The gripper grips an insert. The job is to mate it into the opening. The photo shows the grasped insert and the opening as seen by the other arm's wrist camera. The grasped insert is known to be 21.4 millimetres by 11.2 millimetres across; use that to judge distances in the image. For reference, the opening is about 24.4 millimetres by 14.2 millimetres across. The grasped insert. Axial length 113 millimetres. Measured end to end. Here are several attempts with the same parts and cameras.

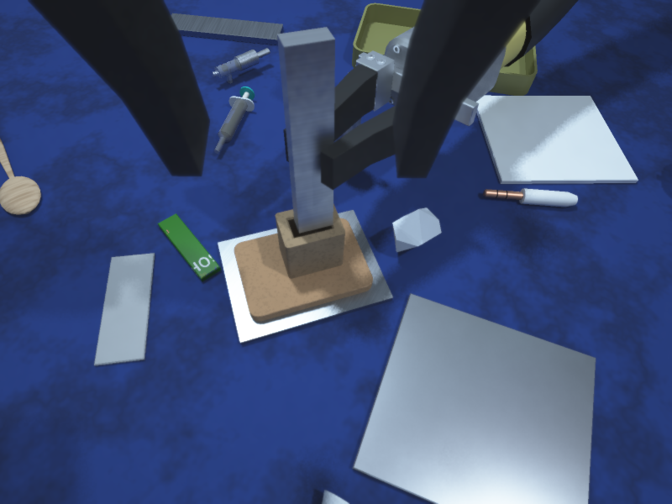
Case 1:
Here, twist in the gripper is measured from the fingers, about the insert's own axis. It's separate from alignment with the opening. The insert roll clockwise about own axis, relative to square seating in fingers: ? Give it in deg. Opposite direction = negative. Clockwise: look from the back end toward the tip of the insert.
29
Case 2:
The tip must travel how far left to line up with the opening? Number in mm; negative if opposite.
2.2
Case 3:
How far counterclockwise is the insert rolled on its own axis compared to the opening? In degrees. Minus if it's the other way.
0
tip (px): [313, 222]
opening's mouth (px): [310, 223]
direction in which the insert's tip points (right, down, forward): [-0.01, 0.62, 0.78]
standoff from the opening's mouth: 1.1 mm

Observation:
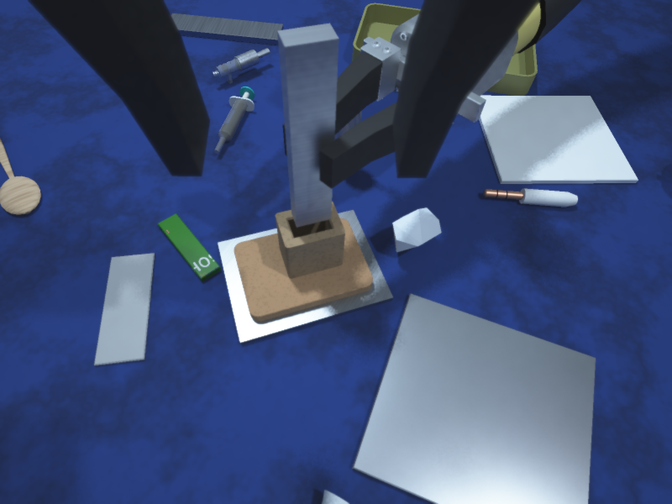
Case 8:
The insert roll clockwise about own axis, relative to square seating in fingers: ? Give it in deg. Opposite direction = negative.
28
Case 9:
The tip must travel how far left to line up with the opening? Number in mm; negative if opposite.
0.9
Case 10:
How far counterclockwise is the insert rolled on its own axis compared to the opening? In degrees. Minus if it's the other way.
0
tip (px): [311, 216]
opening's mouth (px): [310, 223]
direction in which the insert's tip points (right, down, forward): [-0.04, 0.55, 0.83]
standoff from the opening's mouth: 6.7 mm

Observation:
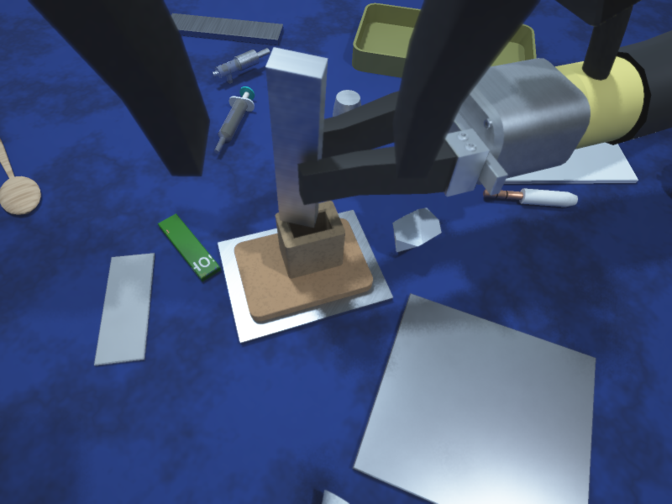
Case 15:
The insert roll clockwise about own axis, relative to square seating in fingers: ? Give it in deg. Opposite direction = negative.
30
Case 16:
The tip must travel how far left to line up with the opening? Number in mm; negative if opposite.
-6.5
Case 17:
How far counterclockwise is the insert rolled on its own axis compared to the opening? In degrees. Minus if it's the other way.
-30
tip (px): [299, 216]
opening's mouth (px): [310, 223]
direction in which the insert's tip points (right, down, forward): [-0.07, 0.44, 0.89]
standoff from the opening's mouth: 3.4 mm

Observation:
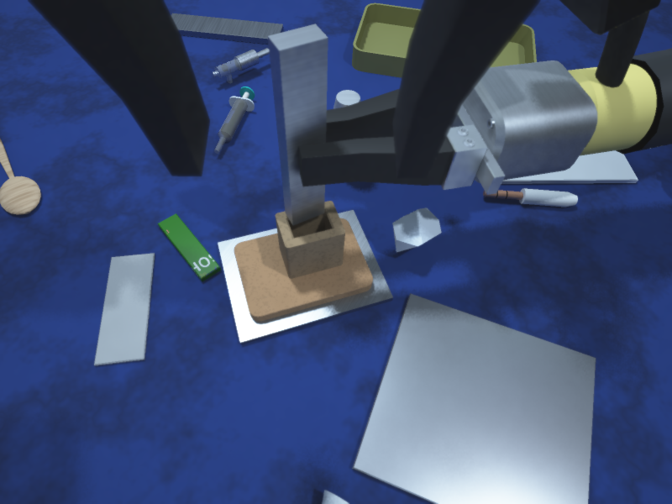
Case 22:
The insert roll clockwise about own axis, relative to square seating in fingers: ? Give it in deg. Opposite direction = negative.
-15
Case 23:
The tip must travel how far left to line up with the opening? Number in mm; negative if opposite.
-3.0
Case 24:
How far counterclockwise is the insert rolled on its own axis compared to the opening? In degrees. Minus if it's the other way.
10
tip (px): [304, 212]
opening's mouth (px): [310, 223]
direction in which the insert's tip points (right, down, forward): [-0.04, 0.55, 0.83]
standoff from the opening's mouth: 2.2 mm

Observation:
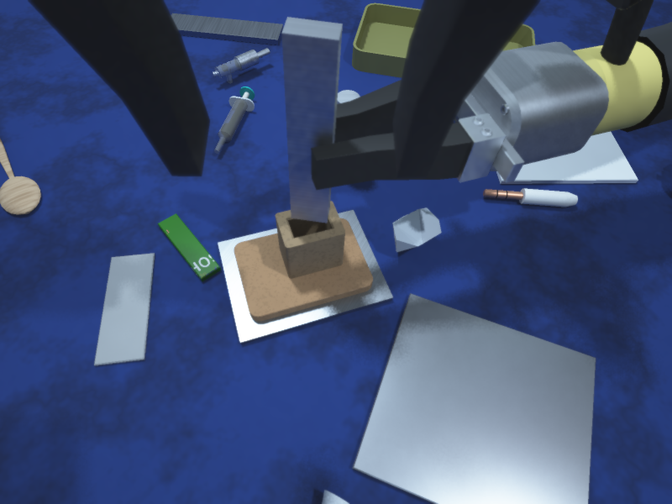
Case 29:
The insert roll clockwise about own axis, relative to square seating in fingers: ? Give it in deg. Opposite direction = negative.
26
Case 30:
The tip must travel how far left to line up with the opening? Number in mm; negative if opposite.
0.6
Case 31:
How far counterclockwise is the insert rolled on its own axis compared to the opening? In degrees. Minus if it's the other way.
-26
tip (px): [310, 213]
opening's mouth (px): [310, 223]
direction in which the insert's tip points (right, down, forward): [-0.06, 0.54, 0.84]
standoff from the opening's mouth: 10.2 mm

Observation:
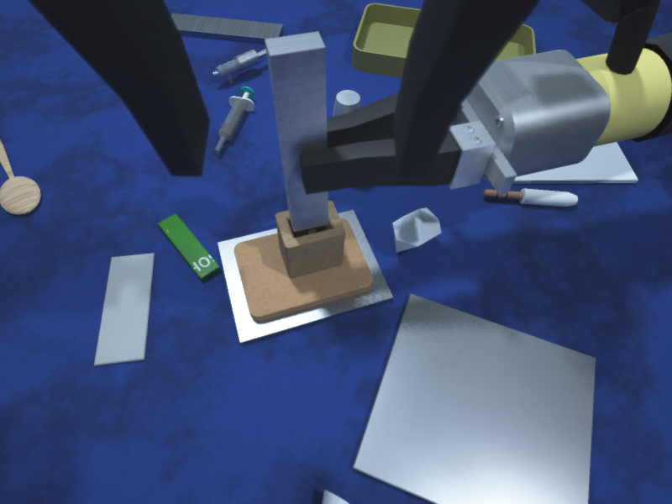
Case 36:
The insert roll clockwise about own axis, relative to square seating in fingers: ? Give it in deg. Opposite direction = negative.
0
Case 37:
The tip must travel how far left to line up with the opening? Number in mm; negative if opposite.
-0.6
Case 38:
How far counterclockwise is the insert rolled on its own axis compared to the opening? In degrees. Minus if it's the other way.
-3
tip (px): [308, 221]
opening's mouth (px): [310, 223]
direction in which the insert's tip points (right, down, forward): [0.00, 0.55, 0.84]
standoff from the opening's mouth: 5.3 mm

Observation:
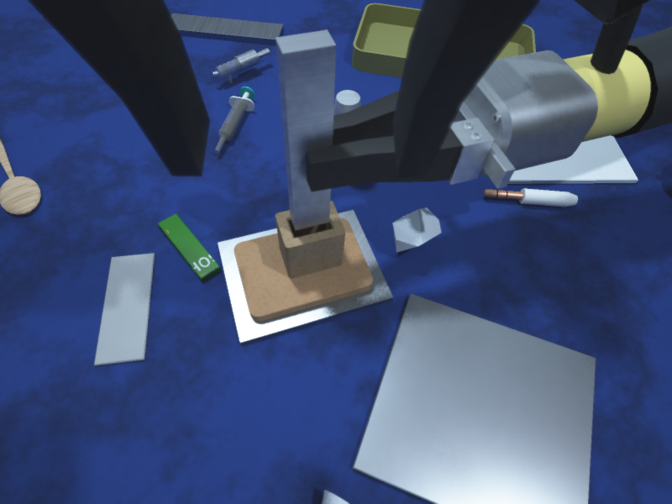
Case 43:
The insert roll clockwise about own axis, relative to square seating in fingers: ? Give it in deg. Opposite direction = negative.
0
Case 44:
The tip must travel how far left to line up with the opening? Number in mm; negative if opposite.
0.0
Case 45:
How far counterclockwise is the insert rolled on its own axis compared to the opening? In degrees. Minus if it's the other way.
0
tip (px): [309, 219]
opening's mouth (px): [310, 223]
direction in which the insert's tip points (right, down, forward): [-0.04, 0.55, 0.83]
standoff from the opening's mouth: 4.2 mm
